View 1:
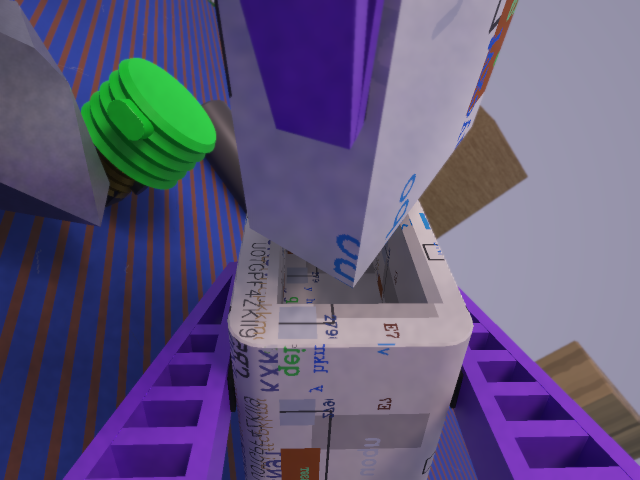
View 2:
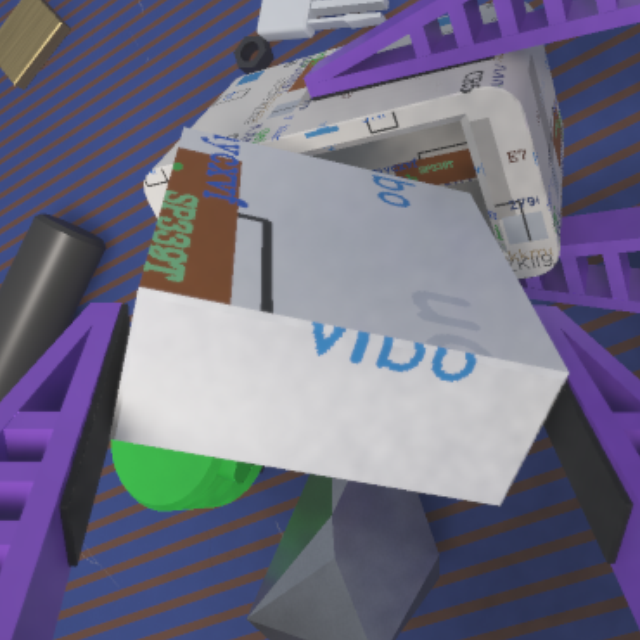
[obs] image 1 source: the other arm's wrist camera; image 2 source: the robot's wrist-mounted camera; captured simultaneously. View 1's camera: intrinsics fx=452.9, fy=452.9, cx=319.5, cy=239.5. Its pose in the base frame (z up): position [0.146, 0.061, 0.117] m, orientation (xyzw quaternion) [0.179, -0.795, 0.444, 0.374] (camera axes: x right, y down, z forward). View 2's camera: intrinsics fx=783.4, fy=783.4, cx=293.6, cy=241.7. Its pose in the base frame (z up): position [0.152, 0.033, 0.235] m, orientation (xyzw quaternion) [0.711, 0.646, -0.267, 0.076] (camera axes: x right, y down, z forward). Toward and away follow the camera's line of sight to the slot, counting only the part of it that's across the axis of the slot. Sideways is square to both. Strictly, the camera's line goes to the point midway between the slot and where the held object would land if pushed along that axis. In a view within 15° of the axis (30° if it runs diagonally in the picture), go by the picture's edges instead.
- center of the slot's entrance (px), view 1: [340, 212]
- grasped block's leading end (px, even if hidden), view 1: [371, 174]
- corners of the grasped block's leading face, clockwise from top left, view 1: [386, 95], [466, 129], [351, 285], [255, 229]
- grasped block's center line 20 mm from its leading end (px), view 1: [383, 101]
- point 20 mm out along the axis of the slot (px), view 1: [346, 133]
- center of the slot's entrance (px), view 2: [337, 217]
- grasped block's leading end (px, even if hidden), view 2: [313, 215]
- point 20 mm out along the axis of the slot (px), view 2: [312, 269]
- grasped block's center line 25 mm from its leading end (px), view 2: [321, 278]
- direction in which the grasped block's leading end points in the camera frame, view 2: [-0.03, -0.47, 0.88]
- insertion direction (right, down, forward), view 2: [0.29, -0.54, 0.79]
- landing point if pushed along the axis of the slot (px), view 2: [326, 191]
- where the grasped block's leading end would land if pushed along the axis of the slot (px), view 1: [367, 212]
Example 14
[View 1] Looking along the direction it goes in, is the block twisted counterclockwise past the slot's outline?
No.
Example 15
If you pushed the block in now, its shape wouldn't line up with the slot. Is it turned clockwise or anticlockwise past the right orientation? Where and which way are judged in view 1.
It's turned clockwise past it.
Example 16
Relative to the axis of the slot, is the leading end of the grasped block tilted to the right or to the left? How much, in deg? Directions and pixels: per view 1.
2° left
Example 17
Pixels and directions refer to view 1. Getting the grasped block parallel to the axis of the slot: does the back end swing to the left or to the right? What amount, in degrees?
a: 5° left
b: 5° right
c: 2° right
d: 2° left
d
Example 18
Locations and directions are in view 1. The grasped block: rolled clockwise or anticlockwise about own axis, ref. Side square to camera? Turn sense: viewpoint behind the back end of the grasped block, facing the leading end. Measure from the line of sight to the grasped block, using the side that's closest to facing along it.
clockwise
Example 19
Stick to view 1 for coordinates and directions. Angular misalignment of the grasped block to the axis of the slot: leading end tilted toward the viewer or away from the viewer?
away
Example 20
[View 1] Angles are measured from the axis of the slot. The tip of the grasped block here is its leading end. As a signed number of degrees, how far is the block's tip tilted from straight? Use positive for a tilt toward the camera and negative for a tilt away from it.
-19°
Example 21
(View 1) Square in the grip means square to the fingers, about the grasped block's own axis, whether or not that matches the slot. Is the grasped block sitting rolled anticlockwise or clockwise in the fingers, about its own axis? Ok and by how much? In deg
13° clockwise
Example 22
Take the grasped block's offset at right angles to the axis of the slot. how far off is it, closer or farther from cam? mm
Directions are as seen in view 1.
farther, 1.2 mm
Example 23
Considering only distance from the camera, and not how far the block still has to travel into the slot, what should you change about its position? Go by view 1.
Move it closer to the camera
